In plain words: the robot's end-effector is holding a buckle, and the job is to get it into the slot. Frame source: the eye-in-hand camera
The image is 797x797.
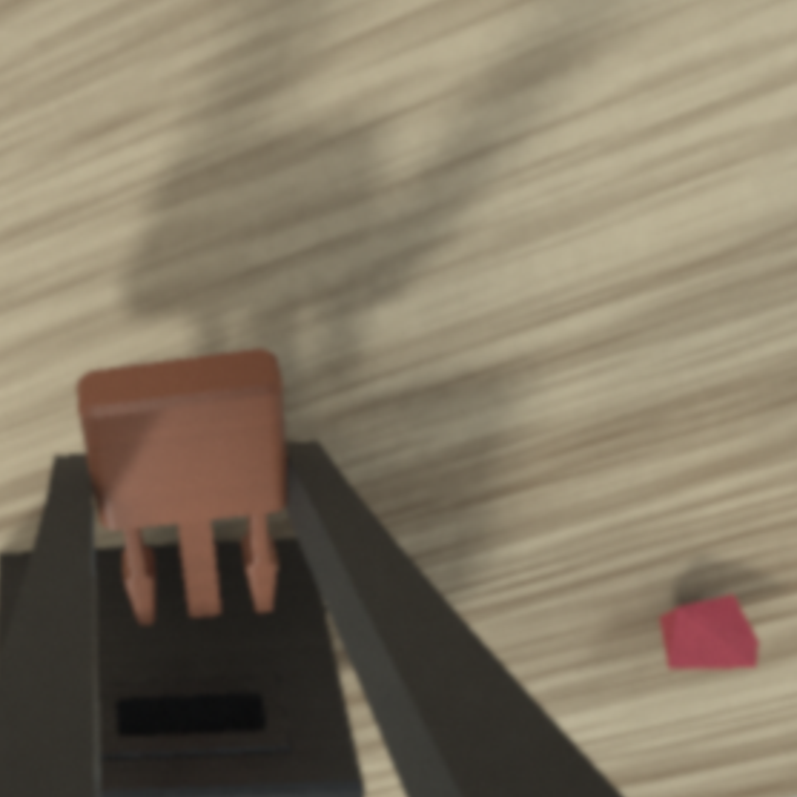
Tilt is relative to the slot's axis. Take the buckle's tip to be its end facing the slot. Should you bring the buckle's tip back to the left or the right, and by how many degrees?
The left, 6°
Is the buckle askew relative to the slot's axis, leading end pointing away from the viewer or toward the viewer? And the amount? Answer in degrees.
Toward, 1°
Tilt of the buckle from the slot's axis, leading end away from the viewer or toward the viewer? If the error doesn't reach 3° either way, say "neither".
neither
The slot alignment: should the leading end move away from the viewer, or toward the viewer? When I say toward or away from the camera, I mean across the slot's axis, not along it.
Toward
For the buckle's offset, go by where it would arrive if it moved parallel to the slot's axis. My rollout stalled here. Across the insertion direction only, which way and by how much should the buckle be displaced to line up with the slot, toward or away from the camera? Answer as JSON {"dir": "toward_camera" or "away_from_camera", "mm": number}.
{"dir": "toward_camera", "mm": 12.5}
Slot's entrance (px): (190, 714)
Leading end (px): (203, 600)
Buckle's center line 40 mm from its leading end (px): (179, 402)
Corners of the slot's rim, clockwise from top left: (114, 698), (261, 691), (268, 731), (116, 737)
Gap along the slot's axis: 12.1 mm
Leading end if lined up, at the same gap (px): (191, 667)
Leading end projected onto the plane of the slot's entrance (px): (202, 648)
